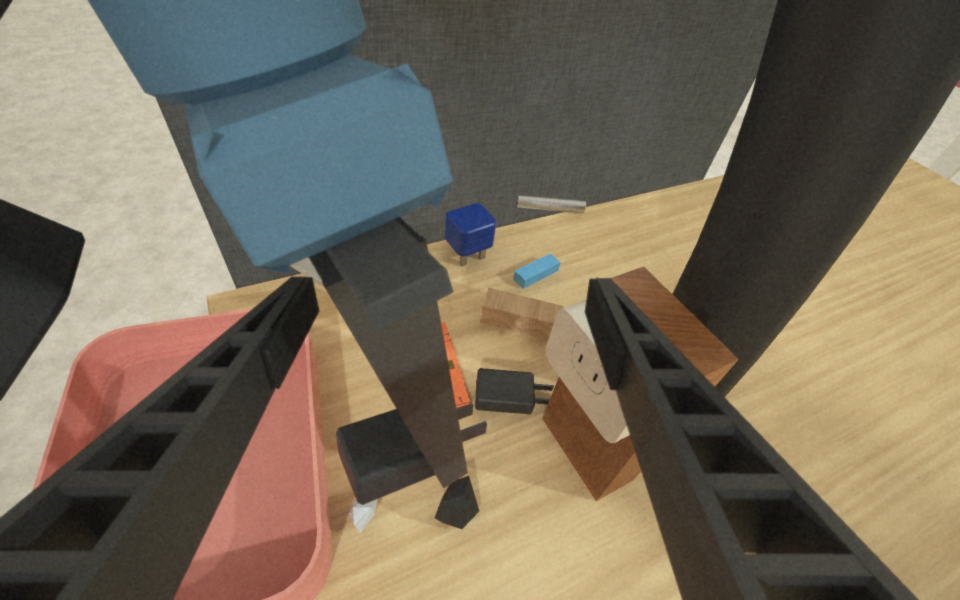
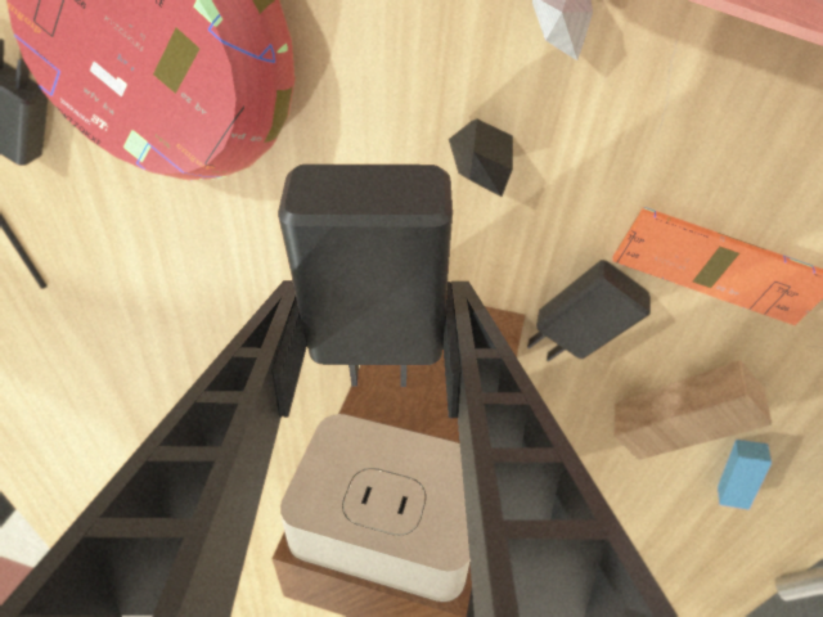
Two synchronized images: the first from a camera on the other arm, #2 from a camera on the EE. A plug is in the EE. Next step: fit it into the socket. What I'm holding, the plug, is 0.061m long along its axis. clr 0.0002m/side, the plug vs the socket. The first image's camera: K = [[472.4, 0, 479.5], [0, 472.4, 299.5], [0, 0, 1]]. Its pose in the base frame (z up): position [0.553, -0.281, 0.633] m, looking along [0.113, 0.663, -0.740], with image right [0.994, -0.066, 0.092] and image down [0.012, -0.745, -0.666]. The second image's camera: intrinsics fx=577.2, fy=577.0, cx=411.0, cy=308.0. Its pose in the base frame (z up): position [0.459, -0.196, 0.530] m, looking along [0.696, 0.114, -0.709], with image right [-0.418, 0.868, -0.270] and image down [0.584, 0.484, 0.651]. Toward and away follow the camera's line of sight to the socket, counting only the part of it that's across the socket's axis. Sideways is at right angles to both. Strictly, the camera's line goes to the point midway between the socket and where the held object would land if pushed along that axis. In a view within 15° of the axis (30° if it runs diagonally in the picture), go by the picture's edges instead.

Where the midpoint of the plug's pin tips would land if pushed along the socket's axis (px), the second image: [381, 499]
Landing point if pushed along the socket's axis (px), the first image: [589, 369]
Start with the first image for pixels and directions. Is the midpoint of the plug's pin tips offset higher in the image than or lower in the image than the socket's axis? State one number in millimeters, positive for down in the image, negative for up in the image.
0.9
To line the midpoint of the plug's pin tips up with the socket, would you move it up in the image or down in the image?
Up
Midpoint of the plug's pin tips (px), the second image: [379, 377]
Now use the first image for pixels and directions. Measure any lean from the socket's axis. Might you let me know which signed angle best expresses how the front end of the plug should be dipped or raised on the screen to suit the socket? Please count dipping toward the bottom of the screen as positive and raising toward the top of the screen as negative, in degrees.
-3°
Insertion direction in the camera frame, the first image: [0.88, -0.29, 0.37]
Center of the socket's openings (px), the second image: [384, 500]
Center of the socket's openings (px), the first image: [587, 368]
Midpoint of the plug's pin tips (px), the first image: [479, 417]
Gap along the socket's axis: 63.6 mm
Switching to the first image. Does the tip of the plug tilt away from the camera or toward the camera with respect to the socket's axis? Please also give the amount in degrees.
6° away
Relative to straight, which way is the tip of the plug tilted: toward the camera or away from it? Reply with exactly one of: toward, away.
away
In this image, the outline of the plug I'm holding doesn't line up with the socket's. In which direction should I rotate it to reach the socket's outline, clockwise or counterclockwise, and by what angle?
Clockwise, 16°.
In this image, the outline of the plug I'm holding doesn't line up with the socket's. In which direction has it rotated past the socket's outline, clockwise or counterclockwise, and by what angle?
Counterclockwise, 16°.
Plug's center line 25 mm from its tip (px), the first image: [429, 435]
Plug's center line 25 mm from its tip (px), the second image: [375, 316]
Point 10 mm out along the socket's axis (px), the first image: [572, 374]
